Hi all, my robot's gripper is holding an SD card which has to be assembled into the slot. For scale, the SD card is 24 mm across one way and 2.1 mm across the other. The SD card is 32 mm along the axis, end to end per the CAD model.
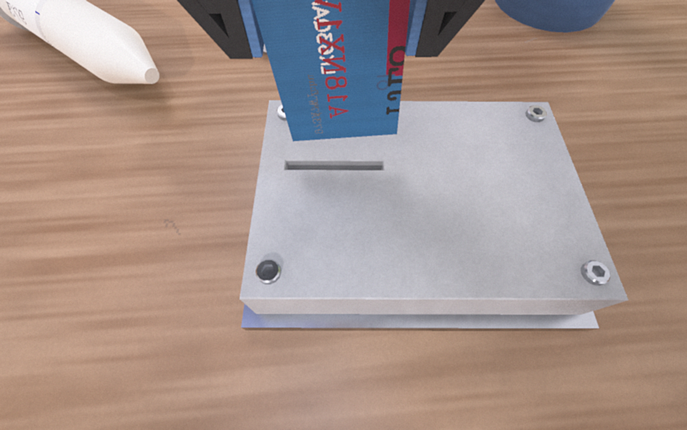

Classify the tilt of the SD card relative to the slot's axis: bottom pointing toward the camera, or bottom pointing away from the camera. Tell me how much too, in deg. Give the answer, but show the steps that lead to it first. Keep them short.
If it were straight, the SD card would be seen about 42° from end-on
It's seen about 44° from end-on
Its top leans 44 - 42 = 2° away from the camera, so its bottom points toward the camera
Answer: toward, 2°
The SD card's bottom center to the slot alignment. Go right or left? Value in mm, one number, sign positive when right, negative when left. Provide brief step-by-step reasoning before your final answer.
Bottom at (344, 135), slot at (334, 164)
Gap along the axis ≈ 8.6 mm
Pushed straight in, it lands at (344, 158)
Its miss has a component of 9.7 px right
Scale that way ≈ 3.95 px/mm
Offset = 9.7 / 3.95 = 2.5 mm
Answer: -2.5
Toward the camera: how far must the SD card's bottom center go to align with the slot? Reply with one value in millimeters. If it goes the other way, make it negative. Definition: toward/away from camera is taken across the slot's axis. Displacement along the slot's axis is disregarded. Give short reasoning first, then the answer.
Bottom at (344, 135), slot at (334, 164)
Gap along the axis ≈ 8.6 mm
Pushed straight in, it lands at (344, 158)
Its miss has a component of 6.6 px away from the camera
Scale that way ≈ 3.19 px/mm
Offset = 6.6 / 3.19 = 2.1 mm
Answer: +2.1
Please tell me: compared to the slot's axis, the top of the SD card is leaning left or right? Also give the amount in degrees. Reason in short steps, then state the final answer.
Bottom at (344, 135)
20 mm back along its center line: (336, 55)
If it were straight, that would be at (345, 57)
The difference has a component of 8.8 px left
At about 5.6 px/mm, that's 8.8 / 5.6 = 1.6 mm
Its top leans asin(1.6 / 20) = 5° that way, so its bottom points right
Answer: left, 5°
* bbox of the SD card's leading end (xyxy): [293, 128, 397, 142]
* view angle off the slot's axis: 37°
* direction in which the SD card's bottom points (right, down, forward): [0.07, 0.50, 0.86]
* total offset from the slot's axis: 3.2 mm
